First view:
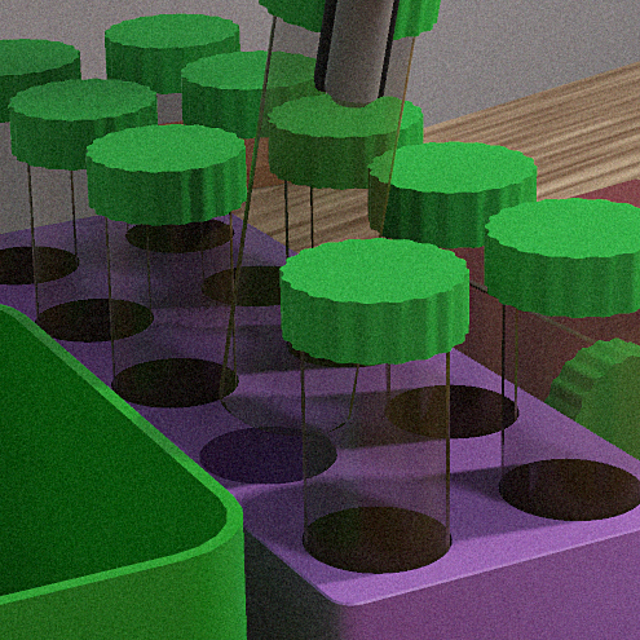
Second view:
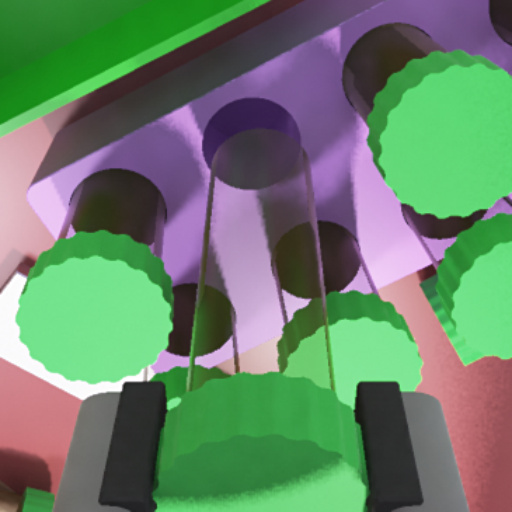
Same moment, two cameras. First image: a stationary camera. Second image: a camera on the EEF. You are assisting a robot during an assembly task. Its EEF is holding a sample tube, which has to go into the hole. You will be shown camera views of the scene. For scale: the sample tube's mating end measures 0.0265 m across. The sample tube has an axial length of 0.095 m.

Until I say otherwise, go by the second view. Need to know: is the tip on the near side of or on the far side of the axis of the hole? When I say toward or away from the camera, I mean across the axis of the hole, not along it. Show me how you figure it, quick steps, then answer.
The second view: tip at (260,170), hole at (251,145)
The first view: tip at (284,406), hole at (268,454)
Let g be the gap along the axis, d the offset away from the second view's camera, and s the offset to the right in the second view
s ≈ 1.0 mm
In the second view it looks 7.1 mm out along the axis: 0.37 g + 0.93 d - 0.01 s = 7.1
In the first view it looks 9.5 mm out along the axis: 0.91 g + 0.09 d + 0.41 s = 9.5
Solving: g = 9.6 mm, d = 3.8 mm
Final answer: Far side

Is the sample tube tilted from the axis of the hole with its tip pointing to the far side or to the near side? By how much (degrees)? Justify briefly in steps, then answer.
Tip at (260,170)
50 mm back along its center line: (260,300)
If it were straight, that would be at (283,268)
The difference has a component of 28.4 px to the far side
At about 4.18 px/mm, that's 28.4 / 4.18 = 6.8 mm
Its tail end leans asin(6.8 / 50) = 8° that way, so its tip points to the near side
Final answer: 8° to the near side

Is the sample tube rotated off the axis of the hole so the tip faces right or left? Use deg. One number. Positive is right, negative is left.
7

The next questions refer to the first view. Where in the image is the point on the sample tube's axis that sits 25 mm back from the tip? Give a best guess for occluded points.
(302,293)

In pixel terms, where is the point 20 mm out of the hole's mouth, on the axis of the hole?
(265,361)

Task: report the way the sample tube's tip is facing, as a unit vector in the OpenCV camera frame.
[-0.10, 0.90, 0.43]

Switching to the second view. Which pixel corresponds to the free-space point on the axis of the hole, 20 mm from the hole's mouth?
(257,174)

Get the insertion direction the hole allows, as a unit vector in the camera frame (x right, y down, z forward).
[-0.09, -0.41, 0.91]

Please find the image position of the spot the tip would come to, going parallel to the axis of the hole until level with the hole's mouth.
(257,156)

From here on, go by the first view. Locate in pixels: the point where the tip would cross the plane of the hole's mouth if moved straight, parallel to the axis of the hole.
(285,450)

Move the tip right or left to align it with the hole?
Left

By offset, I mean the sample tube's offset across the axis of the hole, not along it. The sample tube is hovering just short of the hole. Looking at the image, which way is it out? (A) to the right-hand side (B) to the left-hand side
A
